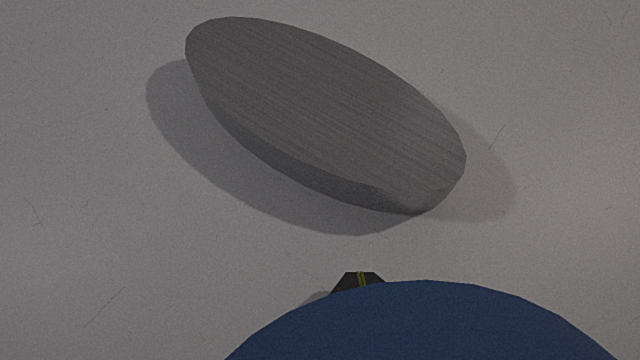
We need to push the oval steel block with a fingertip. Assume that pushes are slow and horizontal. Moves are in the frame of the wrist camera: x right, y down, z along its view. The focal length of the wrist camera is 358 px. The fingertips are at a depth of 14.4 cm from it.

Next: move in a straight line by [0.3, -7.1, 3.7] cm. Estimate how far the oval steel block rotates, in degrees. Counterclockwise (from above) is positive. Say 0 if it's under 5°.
21

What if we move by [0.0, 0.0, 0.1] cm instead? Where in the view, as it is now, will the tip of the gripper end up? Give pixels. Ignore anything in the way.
[358, 275]

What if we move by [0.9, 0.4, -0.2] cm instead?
[382, 287]
